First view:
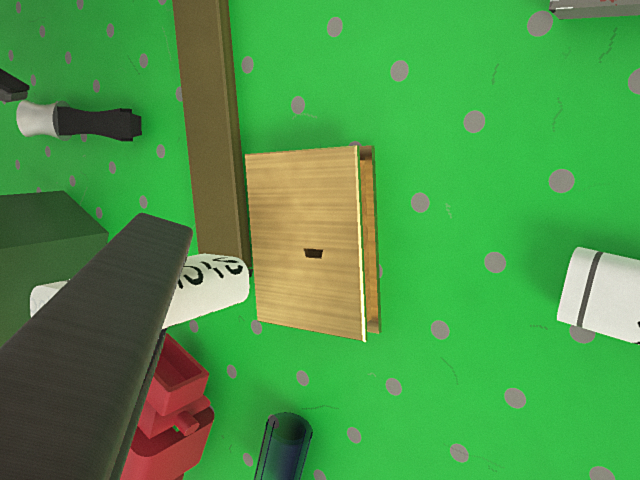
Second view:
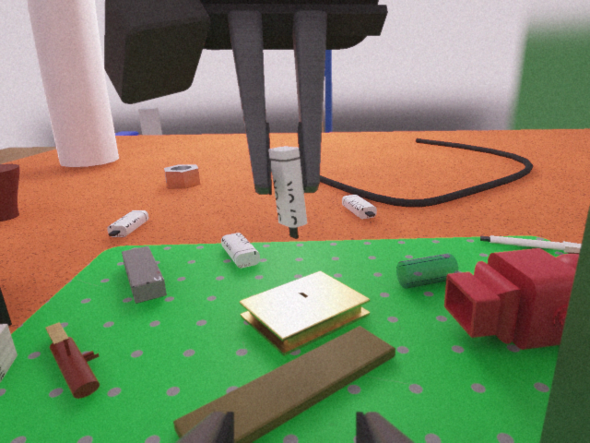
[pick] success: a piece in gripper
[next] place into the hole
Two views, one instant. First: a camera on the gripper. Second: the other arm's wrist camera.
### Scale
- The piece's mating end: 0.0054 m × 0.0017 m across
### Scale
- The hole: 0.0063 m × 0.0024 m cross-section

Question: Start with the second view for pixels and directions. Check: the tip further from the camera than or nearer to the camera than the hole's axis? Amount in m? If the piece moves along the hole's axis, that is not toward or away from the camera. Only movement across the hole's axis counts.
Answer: further, 0.0019 m
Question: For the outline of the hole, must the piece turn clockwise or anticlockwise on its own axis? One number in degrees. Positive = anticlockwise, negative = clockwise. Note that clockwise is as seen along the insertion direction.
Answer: +2
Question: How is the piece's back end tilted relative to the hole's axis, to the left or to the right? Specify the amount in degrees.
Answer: left, 5 deg
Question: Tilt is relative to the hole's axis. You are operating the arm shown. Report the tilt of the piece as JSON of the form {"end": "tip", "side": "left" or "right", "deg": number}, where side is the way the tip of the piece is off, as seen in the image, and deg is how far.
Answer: {"end": "tip", "side": "right", "deg": 5}
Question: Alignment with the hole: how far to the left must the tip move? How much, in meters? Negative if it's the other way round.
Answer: -0.0031
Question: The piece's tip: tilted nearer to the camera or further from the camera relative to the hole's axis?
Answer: nearer
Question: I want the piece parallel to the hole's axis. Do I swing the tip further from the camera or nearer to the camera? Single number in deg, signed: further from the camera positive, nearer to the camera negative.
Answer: +3
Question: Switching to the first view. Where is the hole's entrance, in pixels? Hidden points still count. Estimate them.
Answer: [313, 253]
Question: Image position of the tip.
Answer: [243, 271]
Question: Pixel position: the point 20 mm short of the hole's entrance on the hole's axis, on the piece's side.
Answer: [259, 269]
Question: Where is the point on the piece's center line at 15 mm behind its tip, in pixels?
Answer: [189, 285]
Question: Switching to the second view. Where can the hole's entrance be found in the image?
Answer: [303, 294]
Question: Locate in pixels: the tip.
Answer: [294, 237]
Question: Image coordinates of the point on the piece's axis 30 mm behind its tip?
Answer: [286, 171]
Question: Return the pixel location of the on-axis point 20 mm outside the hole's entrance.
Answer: [302, 255]
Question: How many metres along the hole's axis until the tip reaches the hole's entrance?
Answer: 0.0281 m
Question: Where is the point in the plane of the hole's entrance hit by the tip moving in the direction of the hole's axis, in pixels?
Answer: [297, 292]
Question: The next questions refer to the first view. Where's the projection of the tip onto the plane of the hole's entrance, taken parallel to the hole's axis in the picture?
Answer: [323, 248]
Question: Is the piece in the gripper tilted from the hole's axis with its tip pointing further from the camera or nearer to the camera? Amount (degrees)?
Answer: further, 5 deg
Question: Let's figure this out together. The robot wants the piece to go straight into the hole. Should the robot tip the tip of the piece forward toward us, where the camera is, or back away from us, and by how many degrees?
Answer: Forward toward us, 5 degrees.
